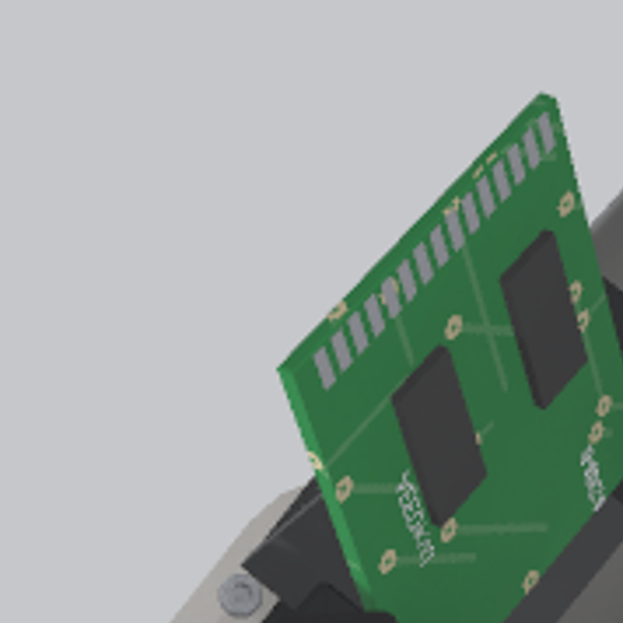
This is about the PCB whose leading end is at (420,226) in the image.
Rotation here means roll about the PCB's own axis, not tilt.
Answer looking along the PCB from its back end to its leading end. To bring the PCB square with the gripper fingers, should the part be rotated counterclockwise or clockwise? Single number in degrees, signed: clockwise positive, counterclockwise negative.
5
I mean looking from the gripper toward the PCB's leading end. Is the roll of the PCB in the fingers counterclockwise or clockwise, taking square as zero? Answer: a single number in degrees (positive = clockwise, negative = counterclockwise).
-5
